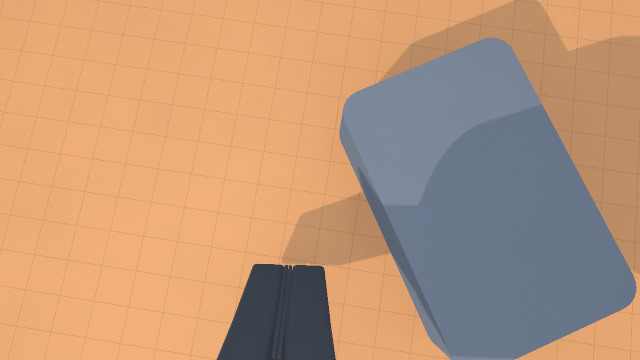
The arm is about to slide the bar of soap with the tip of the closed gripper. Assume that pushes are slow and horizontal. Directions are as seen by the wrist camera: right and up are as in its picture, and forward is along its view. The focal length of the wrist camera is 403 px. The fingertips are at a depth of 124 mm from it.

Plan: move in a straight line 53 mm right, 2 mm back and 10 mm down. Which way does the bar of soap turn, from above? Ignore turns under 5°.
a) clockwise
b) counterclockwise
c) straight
b

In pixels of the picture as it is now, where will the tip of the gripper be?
(463, 311)

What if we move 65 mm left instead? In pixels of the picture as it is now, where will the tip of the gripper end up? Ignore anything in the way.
(77, 278)

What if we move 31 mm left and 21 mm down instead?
(189, 347)

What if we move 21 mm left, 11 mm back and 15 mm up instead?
(210, 236)

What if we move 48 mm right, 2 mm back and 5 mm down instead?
(447, 295)

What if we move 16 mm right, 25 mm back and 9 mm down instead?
(344, 341)
